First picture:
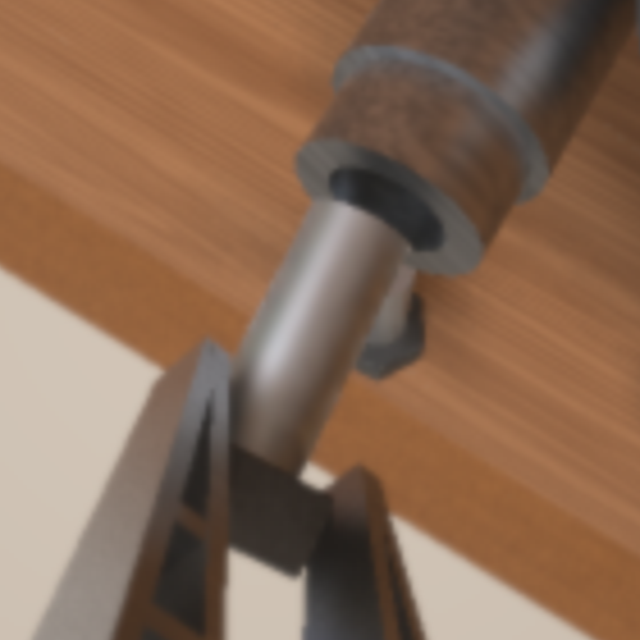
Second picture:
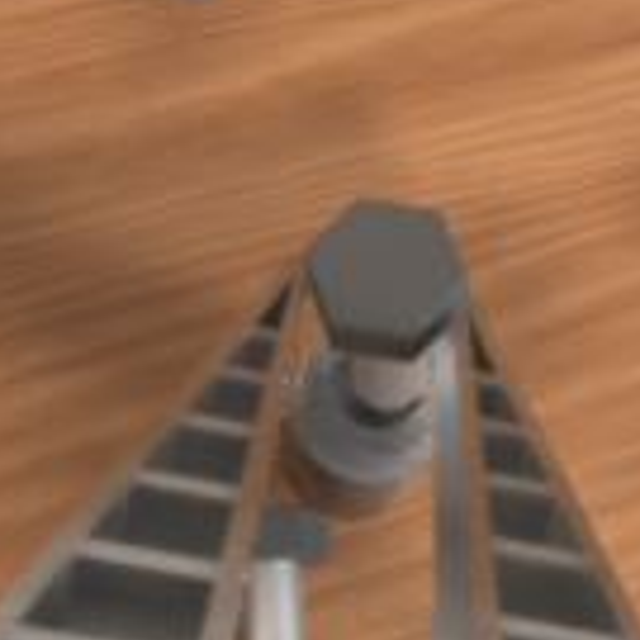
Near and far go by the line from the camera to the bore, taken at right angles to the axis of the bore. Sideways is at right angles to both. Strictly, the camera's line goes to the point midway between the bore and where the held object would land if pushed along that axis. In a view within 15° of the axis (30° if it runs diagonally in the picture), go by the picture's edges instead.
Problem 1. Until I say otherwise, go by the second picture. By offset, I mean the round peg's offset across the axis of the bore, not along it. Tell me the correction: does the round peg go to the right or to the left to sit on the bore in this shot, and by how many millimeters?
To the left, 1.0 millimeters
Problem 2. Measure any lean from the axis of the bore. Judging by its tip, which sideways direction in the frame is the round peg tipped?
Right
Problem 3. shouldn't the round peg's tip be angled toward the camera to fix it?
no
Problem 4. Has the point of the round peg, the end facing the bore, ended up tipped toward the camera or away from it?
Toward the camera
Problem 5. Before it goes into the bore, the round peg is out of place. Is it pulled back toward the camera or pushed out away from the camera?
Pushed out
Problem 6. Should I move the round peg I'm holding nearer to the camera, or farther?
I should move it nearer.
